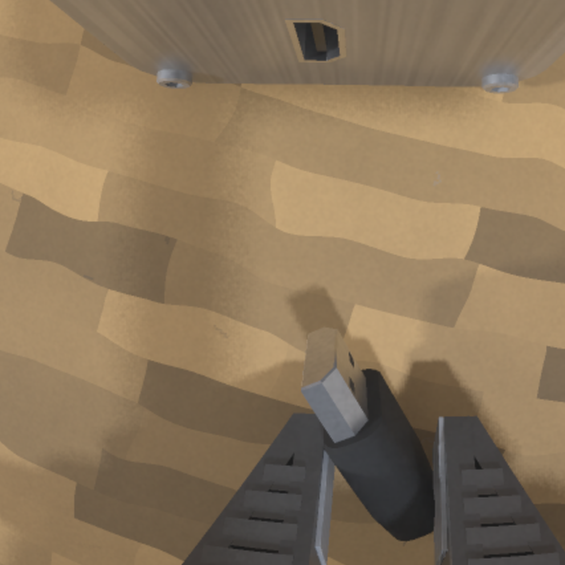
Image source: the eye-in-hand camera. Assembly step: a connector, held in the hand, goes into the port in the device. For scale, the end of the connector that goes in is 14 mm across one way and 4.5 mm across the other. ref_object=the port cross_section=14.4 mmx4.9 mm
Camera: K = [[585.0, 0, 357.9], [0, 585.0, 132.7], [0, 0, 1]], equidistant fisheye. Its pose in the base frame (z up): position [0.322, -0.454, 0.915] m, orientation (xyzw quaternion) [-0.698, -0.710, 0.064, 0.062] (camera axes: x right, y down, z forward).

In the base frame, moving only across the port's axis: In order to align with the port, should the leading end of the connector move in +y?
no
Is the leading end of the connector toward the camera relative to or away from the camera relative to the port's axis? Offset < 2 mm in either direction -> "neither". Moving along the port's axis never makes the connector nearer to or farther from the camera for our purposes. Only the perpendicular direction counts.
away
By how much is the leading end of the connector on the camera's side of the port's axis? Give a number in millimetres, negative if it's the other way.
-4
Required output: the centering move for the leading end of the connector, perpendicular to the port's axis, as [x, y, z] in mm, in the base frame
[0.0, -0.8, 3.6]
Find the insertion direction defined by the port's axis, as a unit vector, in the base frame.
[-1.00, 0.00, 0.00]
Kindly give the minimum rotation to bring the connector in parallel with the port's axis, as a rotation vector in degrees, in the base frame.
[0, -18, -27]
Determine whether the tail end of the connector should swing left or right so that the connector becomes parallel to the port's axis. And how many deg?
28 degrees left
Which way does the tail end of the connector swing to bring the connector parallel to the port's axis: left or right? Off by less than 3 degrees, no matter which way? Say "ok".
left
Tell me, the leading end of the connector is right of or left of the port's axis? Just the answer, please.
right
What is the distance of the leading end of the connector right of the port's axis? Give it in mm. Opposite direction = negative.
1
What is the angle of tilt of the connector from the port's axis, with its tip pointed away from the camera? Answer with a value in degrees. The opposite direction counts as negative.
-17
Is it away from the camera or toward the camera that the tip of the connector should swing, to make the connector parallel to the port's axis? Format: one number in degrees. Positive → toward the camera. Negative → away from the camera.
-17
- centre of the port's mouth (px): (319, 43)
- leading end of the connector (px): (319, 352)
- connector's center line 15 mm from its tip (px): (371, 437)
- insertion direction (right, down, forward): [0.02, -0.98, 0.18]
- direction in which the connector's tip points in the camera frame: [-0.43, -0.89, -0.14]
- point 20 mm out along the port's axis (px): (314, 206)
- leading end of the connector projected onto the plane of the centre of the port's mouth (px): (326, 52)
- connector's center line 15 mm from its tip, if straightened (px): (318, 463)
